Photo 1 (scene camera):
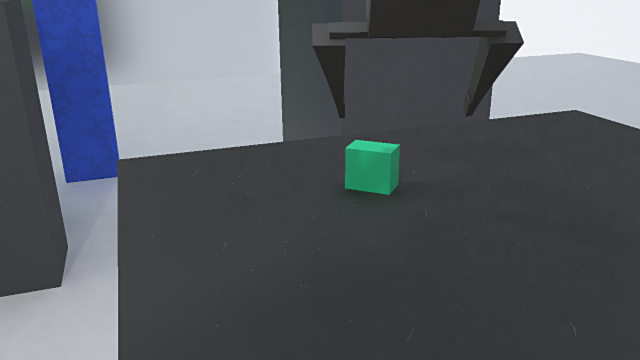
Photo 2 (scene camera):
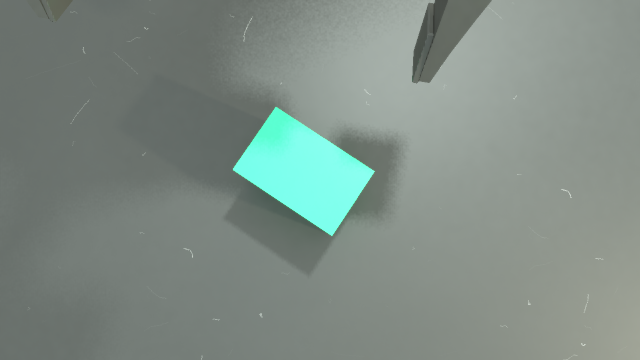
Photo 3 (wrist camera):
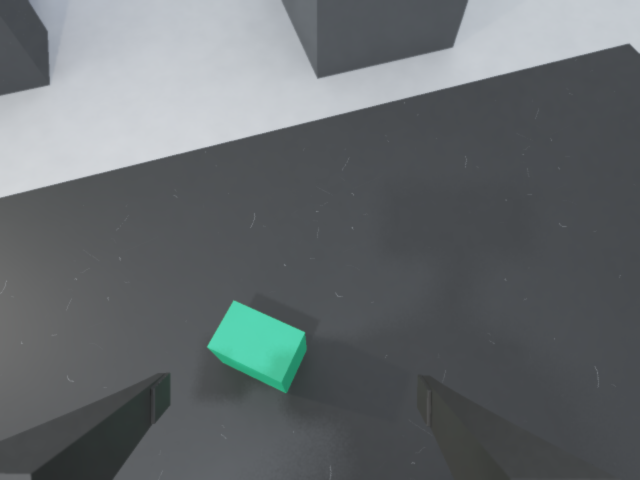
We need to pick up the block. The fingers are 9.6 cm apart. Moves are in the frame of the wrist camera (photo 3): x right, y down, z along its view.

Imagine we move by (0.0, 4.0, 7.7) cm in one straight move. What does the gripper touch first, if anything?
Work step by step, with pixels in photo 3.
Path of the gripper's tip: (293, 389) to (301, 411)
Height above the table: 7.5 cm to -1.2 cm
After 7.2 cm, a finger hits the table at (211, 419).
Answer: The table

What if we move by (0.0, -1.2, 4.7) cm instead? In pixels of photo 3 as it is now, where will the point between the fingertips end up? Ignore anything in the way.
(299, 333)
